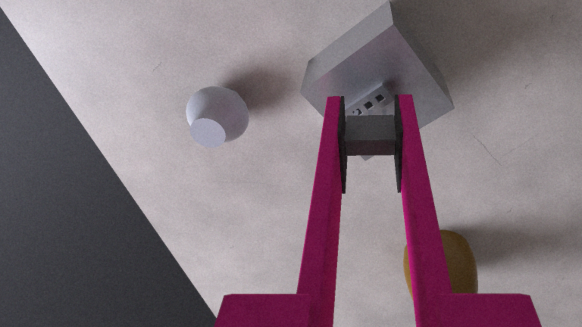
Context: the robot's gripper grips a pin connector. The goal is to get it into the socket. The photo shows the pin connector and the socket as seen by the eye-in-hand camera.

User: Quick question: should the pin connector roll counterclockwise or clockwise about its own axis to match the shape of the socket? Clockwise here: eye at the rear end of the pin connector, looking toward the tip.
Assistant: Counterclockwise
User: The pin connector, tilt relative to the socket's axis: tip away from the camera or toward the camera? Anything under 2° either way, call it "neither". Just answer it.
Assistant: neither
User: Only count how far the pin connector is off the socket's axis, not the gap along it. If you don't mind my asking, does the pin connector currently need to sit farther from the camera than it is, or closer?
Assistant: closer
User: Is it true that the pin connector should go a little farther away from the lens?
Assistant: No
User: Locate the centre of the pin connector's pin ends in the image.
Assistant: (370, 111)
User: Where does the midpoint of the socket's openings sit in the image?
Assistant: (368, 105)
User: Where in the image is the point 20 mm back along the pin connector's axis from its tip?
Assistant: (370, 142)
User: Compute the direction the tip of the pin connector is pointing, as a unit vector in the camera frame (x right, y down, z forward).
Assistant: [0.05, -0.56, 0.83]
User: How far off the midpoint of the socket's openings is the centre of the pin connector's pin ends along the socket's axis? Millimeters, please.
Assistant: 2.7 mm
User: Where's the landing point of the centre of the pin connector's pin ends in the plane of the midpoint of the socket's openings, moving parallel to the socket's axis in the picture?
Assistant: (370, 107)
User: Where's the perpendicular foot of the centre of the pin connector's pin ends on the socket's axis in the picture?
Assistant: (368, 109)
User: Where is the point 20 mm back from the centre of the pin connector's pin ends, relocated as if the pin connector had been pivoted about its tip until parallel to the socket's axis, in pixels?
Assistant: (371, 143)
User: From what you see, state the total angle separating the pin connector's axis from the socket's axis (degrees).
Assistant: 1.4°
